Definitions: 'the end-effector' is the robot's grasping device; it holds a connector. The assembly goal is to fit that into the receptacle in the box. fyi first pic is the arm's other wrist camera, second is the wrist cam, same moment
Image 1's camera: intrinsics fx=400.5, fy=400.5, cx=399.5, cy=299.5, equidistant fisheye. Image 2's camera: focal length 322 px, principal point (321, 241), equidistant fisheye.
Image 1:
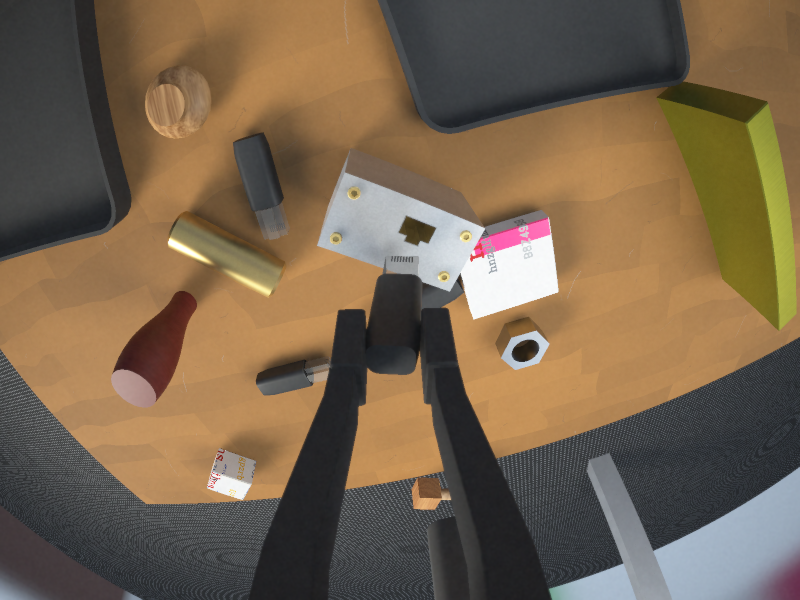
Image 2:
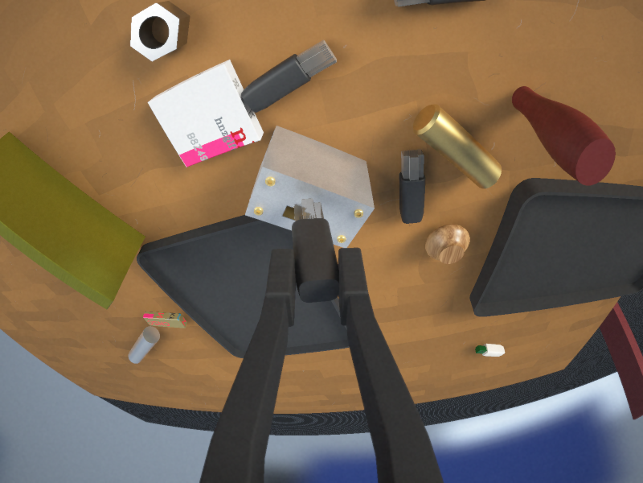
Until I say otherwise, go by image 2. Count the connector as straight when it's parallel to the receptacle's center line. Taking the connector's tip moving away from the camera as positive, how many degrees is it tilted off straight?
5°
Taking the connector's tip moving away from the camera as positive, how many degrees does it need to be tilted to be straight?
-5°
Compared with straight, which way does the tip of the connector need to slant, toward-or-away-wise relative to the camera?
Toward the camera
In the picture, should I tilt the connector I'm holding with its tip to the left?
No
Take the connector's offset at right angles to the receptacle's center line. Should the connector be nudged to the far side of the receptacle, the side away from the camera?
Yes
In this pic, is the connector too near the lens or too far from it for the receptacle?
Too near
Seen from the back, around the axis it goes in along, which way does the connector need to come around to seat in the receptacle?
Clockwise
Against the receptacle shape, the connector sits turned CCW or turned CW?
CCW
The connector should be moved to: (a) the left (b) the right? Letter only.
a
